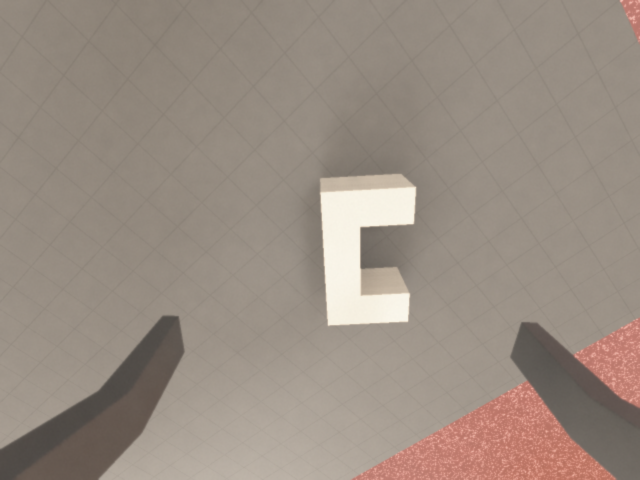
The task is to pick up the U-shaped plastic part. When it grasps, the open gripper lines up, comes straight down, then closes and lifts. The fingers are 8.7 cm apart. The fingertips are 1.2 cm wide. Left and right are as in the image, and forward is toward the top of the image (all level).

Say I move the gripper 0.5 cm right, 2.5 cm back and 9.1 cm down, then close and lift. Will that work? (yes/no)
yes

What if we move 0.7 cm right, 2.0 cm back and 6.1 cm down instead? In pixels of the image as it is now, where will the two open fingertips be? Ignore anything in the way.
[255, 282] and [447, 286]

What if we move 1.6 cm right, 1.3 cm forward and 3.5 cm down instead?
[261, 236] and [513, 242]
